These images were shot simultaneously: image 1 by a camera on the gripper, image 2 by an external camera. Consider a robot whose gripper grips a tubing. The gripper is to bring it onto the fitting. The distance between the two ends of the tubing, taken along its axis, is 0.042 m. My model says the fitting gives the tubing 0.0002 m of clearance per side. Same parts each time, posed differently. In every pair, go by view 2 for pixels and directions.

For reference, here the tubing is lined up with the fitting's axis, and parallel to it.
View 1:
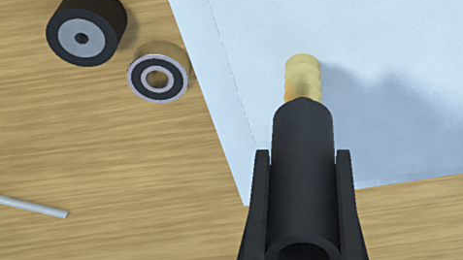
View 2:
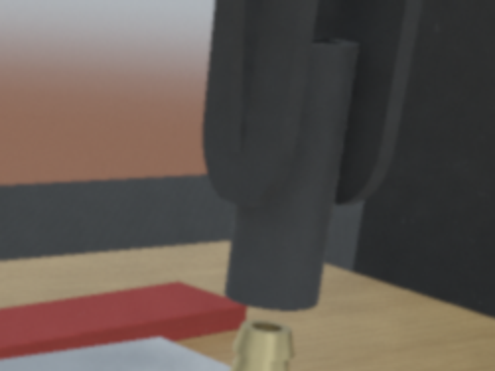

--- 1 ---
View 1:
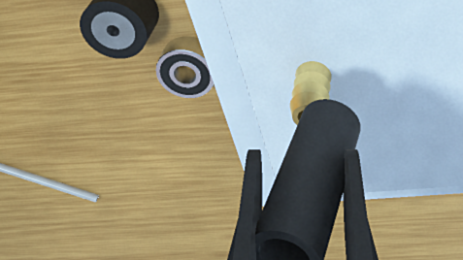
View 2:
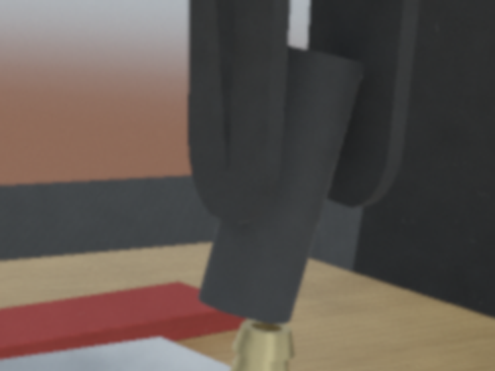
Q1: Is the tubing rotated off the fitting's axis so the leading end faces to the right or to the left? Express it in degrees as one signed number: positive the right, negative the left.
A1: -8
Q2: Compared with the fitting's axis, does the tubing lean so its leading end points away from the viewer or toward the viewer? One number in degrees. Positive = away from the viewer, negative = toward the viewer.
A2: -6
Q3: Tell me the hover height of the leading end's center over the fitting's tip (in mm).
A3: 4 mm
